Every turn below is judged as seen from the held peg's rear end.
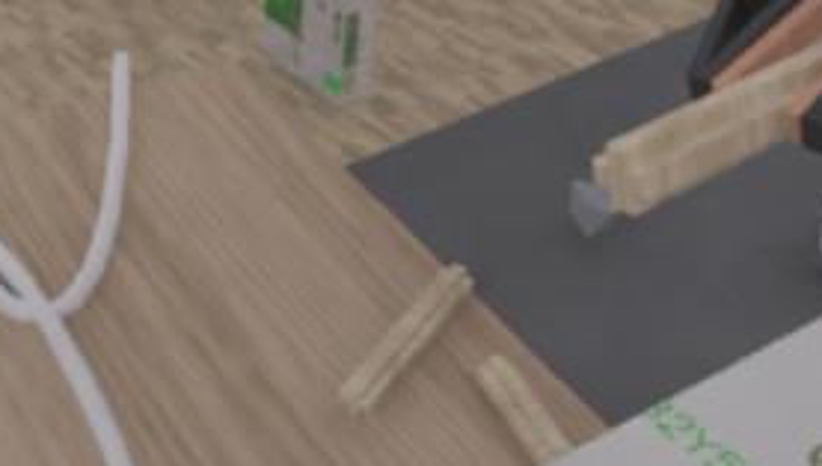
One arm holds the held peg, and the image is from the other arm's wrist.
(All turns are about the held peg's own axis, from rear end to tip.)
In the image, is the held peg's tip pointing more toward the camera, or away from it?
toward

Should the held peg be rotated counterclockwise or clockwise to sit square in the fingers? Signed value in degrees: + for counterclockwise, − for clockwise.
10
